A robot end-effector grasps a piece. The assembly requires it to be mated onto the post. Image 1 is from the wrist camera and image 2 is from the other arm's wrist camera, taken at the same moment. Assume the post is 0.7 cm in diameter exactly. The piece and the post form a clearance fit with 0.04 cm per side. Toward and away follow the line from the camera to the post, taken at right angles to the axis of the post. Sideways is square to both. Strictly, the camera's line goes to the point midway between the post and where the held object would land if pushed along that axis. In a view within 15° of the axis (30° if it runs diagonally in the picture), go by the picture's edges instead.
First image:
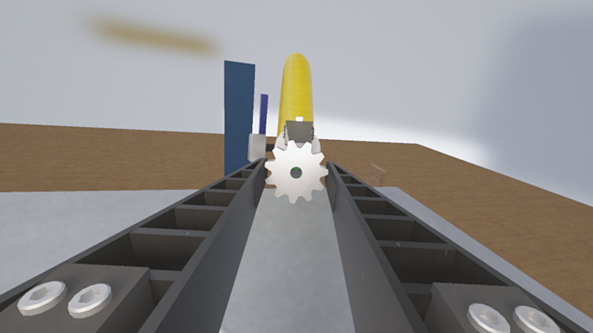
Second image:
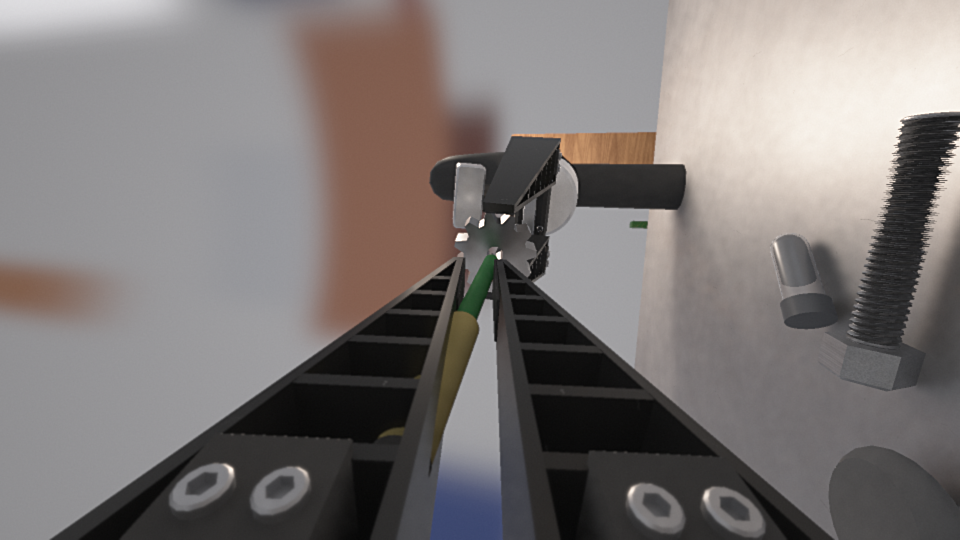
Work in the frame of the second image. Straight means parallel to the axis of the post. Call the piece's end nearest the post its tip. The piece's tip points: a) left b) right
b
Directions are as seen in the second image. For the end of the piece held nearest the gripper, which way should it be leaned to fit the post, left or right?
right
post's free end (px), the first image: [296, 165]
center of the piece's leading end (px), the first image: [296, 169]
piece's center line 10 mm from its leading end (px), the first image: [296, 171]
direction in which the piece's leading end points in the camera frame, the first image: [0.01, -0.13, 0.99]
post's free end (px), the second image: [491, 261]
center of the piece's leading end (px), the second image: [494, 254]
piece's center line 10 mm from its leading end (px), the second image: [494, 248]
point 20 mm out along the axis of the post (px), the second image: [497, 249]
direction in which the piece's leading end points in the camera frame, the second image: [-0.04, 0.35, -0.93]
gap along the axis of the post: 0.0112 m
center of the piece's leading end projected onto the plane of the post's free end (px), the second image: [491, 261]
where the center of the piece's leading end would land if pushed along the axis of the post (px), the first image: [296, 165]
